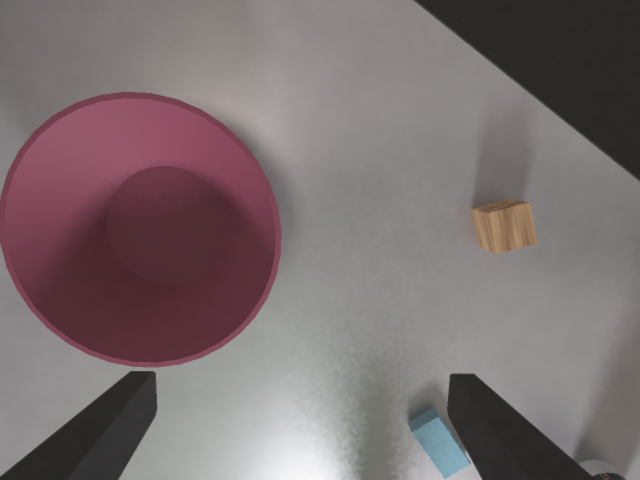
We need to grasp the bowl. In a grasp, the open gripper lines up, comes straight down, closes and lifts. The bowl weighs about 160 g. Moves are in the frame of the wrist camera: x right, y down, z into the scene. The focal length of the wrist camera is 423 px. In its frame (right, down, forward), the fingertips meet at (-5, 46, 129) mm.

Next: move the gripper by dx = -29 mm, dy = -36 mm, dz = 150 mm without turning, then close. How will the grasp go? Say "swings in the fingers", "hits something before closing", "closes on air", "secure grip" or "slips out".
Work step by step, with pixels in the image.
Open fingertips: (200, 254) and (335, 256)
Their height above the table: 29 mm
Way in: clear.
The fingers overlap it by 22 mm from their tips.
Width at the pads: 23 mm
Once gripped, the pads press on it about 25° from head-on.
Weight: about 160 g
Center of mass: (159, 230), 74 mm horizontally from the middle of where it's gripped
That's more twist than the pads can resist.
Answer: swings in the fingers

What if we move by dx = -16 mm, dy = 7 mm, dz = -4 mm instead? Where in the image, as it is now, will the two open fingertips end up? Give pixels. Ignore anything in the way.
(95, 421) and (397, 422)

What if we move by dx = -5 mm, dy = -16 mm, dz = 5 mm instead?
(147, 332) and (428, 335)

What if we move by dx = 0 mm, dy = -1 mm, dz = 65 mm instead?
(211, 337) and (405, 339)

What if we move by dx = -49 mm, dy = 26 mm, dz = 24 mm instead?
(47, 438) and (295, 438)

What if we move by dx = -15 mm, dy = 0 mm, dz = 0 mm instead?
(106, 390) and (399, 392)
